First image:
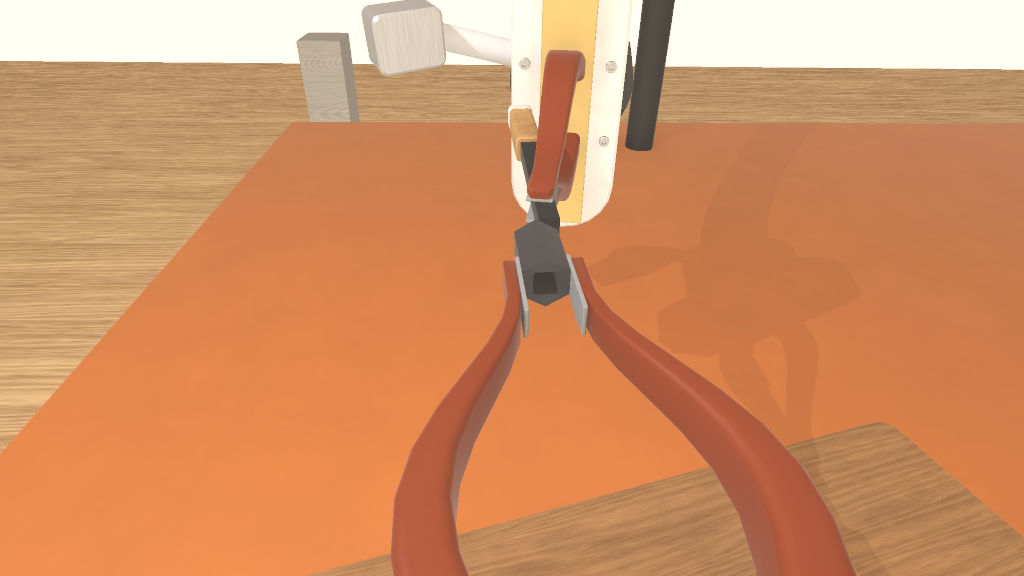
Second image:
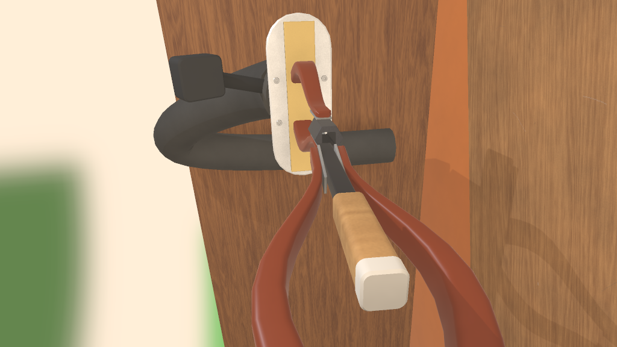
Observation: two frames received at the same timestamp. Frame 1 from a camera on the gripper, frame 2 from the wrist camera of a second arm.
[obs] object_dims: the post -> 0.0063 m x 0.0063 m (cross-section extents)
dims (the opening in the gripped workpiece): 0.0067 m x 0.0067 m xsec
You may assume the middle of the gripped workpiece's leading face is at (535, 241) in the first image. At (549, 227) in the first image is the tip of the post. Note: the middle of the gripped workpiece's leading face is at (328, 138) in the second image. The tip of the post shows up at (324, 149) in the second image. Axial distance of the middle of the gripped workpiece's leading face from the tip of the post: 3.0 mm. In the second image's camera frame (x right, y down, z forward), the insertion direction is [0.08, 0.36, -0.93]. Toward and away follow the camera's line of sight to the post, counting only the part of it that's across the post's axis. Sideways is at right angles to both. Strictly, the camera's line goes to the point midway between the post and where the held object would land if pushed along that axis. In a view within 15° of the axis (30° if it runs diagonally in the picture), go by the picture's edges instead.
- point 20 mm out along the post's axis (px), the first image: (558, 264)
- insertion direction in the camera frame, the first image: [-0.08, -0.58, 0.81]
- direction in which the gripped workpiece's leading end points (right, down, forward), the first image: [-0.08, -0.54, 0.84]
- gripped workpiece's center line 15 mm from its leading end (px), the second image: (323, 131)
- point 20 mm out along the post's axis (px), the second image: (319, 138)
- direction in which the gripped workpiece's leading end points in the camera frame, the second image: [0.13, 0.35, -0.93]
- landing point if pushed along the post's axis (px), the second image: (329, 140)
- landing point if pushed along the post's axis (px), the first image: (534, 236)

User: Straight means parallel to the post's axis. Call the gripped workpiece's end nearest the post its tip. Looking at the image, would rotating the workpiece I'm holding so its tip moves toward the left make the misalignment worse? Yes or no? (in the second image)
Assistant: No

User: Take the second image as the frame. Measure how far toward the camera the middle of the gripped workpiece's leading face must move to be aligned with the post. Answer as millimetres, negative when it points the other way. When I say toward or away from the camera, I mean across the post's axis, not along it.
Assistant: -2.8

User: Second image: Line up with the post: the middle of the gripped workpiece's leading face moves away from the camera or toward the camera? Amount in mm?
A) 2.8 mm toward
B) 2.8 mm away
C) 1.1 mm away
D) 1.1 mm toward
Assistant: B
